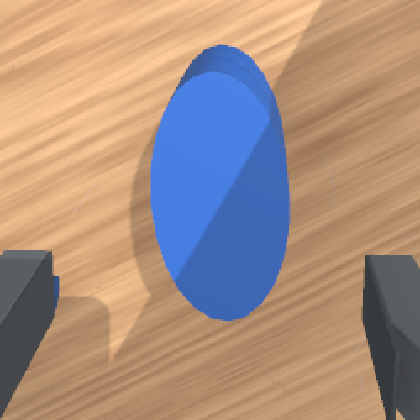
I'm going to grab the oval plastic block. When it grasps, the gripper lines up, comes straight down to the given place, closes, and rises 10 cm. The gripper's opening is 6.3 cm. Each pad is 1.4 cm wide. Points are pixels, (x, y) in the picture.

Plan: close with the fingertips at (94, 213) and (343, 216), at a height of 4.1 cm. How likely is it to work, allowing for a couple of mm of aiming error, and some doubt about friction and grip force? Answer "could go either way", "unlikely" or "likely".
could go either way
